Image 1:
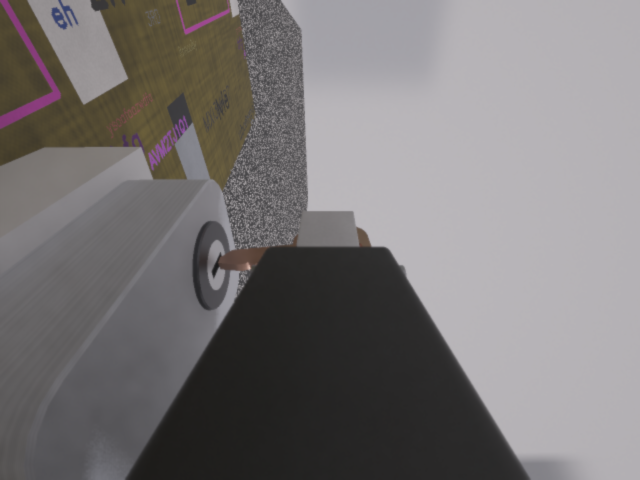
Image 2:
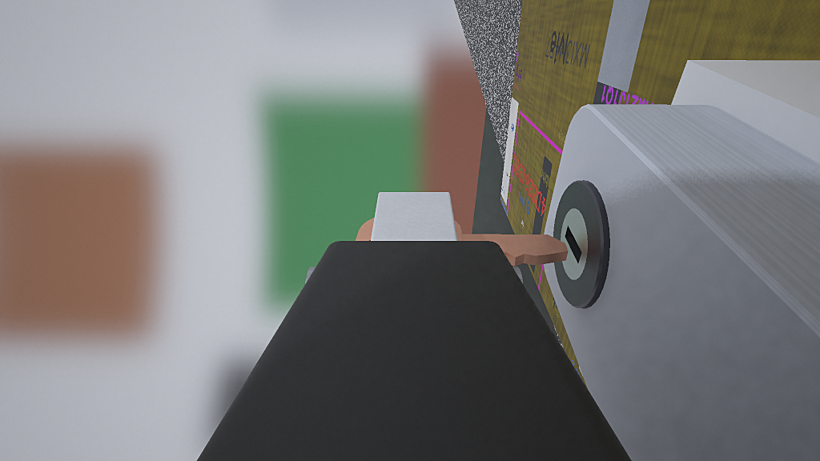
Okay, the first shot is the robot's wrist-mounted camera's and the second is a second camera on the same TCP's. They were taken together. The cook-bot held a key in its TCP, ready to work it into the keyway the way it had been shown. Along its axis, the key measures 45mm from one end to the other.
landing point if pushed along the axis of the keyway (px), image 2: x=572, y=251
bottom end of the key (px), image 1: x=220, y=263
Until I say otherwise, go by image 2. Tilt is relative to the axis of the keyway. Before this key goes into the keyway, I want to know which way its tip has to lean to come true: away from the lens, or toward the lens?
Away from the lens
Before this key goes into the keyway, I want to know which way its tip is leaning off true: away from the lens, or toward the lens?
Toward the lens
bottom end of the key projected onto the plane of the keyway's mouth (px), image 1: x=215, y=263
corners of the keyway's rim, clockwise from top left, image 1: x=220, y=251, x=222, y=258, x=213, y=279, x=211, y=271
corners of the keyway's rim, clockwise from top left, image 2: x=568, y=225, x=582, y=252, x=578, y=264, x=565, y=236
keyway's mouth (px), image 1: x=217, y=264
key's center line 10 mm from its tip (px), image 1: x=254, y=260
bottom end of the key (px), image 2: x=565, y=251
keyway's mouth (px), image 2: x=573, y=244
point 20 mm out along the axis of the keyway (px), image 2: x=477, y=243
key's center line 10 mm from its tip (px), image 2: x=516, y=251
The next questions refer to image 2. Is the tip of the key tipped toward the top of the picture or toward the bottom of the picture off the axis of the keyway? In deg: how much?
0°
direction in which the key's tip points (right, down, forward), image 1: [-1.00, 0.09, -0.03]
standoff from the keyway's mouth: 1.5 mm
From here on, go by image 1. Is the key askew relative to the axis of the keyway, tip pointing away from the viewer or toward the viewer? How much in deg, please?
toward, 1°
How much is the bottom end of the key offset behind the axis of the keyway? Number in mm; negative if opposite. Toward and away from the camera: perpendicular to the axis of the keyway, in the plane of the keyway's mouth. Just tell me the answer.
-1.6
